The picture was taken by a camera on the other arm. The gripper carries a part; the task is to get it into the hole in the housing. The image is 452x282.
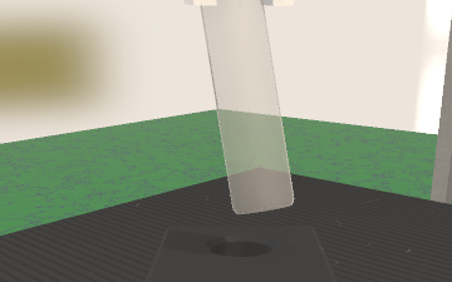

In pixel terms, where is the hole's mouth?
x=241, y=245
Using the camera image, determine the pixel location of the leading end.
x=264, y=209
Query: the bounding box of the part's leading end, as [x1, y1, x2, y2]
[237, 204, 292, 214]
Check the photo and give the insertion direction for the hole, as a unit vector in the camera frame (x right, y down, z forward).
[0.02, 0.94, 0.34]
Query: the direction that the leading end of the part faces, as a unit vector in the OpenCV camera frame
[0.16, 0.99, 0.03]
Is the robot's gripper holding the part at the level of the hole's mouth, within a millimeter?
No
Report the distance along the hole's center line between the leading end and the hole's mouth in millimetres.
7.2 mm
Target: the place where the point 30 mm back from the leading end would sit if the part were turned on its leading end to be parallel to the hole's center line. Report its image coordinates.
x=265, y=22
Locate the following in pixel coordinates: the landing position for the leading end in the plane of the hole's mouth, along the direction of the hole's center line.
x=263, y=249
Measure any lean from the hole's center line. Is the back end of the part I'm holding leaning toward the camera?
No.
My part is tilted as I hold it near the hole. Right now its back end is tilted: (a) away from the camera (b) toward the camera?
a
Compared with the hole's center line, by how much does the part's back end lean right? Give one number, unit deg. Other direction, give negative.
-9
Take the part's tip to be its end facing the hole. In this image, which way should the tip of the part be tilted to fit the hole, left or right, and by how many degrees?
Left, 9 degrees
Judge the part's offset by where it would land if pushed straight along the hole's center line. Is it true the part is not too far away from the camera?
Yes
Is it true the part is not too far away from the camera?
Yes
